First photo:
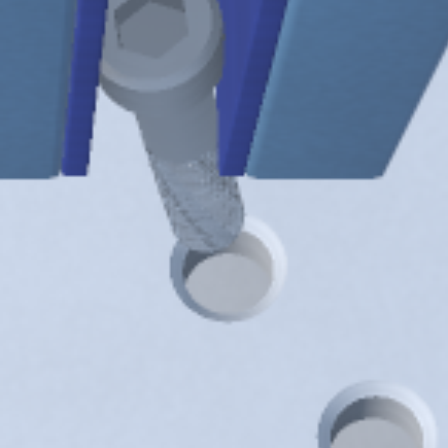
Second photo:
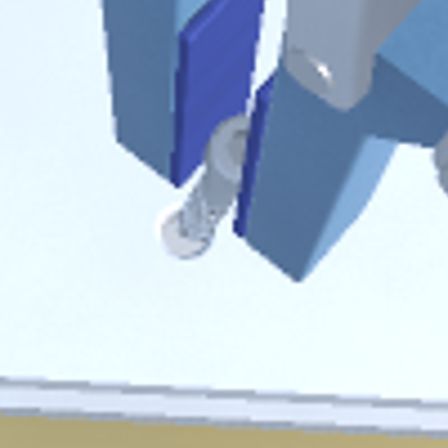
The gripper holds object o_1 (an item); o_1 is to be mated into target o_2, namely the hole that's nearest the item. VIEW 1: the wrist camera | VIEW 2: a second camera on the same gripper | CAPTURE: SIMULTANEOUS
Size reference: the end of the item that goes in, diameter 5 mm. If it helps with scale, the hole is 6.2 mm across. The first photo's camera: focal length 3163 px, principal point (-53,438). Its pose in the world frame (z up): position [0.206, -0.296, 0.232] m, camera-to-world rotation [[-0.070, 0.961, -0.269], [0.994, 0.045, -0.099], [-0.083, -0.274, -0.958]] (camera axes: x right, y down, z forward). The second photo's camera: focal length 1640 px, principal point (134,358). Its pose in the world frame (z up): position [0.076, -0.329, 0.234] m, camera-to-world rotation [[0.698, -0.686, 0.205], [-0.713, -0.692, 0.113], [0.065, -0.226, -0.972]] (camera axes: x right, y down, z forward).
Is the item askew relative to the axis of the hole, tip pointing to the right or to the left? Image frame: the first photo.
Right
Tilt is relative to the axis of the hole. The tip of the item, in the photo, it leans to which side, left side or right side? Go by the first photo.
right
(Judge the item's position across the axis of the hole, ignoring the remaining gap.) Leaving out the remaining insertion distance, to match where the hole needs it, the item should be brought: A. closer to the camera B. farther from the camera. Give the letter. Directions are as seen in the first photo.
A
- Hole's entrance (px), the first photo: (228,266)
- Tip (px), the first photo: (207,218)
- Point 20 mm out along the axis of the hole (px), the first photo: (229,159)
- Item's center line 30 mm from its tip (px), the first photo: (155,38)
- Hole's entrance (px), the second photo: (184,230)
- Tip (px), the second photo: (194,223)
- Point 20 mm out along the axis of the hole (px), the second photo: (200,179)
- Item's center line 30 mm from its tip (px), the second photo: (242,154)
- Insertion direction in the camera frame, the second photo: [-0.06, 0.23, 0.97]
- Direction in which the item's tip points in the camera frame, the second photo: [-0.14, 0.17, 0.98]
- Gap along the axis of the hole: 7.5 mm
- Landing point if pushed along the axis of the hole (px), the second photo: (188,240)
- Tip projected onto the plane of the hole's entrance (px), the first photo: (208,256)
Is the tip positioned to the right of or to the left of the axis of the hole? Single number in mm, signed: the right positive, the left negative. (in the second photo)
0.9
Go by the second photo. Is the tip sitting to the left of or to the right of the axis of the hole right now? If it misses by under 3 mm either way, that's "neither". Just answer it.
neither
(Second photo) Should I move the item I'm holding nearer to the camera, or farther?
I should move it farther.
